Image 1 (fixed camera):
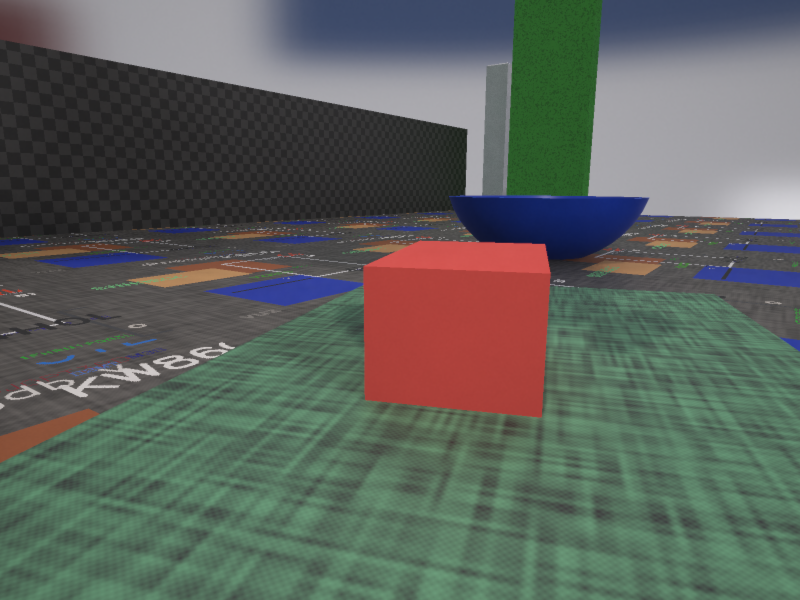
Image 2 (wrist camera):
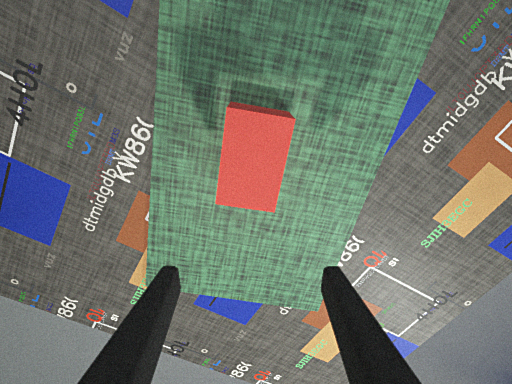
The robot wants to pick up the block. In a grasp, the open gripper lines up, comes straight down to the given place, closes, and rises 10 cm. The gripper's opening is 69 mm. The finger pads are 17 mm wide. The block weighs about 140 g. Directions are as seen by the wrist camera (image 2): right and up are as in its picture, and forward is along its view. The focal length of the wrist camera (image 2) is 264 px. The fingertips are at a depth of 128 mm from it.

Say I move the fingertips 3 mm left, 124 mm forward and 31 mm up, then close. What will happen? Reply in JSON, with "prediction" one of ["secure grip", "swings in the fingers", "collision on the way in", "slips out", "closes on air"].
{"prediction": "slips out"}

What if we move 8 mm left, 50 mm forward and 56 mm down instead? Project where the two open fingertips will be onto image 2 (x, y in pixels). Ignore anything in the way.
[189, 337] and [292, 337]

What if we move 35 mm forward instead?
[195, 260] and [308, 260]
